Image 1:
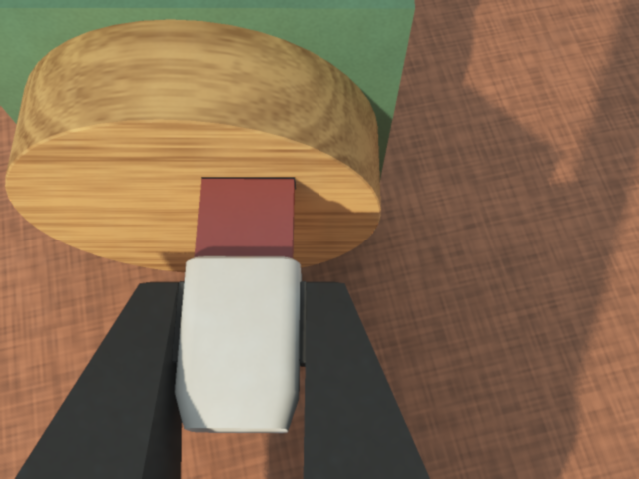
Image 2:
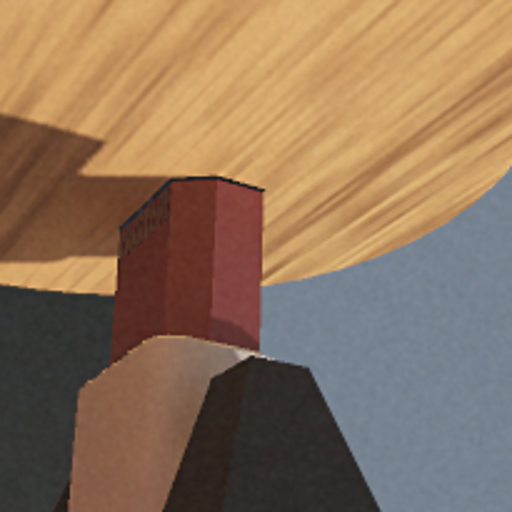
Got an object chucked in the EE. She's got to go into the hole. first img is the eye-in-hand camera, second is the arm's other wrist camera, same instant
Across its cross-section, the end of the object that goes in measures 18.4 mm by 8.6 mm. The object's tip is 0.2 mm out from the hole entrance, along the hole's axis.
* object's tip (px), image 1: (249, 187)
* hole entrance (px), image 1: (250, 186)
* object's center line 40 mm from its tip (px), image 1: (239, 385)
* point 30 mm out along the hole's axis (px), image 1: (243, 330)
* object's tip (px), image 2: (183, 216)
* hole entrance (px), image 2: (183, 215)
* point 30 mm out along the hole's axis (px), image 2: (168, 498)
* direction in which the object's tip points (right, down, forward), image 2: [0.00, -0.93, 0.38]
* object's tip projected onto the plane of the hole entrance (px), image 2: (183, 214)
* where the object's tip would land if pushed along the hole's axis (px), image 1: (249, 186)
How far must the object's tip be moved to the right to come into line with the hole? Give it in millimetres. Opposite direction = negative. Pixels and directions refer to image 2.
0
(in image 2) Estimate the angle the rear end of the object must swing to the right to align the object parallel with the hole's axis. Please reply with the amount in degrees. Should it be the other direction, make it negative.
0
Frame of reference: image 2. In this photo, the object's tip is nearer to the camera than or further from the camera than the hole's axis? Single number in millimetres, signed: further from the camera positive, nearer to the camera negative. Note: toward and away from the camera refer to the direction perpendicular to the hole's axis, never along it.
0
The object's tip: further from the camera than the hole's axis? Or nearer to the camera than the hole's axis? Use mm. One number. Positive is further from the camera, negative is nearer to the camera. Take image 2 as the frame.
0
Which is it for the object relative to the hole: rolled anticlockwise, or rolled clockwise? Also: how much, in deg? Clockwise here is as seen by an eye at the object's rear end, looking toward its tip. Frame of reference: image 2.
0 deg
